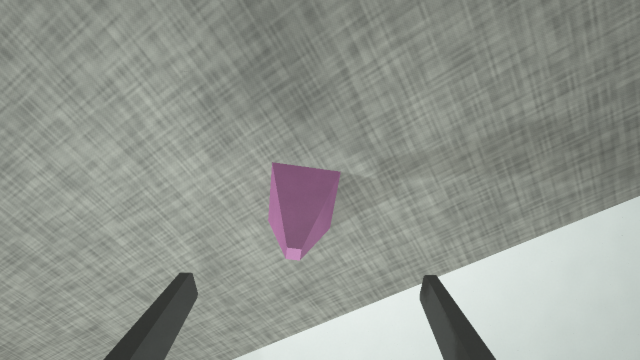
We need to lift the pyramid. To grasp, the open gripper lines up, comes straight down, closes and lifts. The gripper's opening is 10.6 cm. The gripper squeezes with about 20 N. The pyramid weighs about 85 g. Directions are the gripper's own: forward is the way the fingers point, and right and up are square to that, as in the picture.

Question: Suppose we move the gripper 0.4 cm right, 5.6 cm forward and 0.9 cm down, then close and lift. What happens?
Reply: It's held firmly, and lifts cleanly.

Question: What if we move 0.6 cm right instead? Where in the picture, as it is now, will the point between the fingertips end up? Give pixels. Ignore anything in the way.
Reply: (320, 284)

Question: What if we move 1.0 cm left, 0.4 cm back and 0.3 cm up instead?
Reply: (286, 285)

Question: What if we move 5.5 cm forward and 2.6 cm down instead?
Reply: (312, 250)
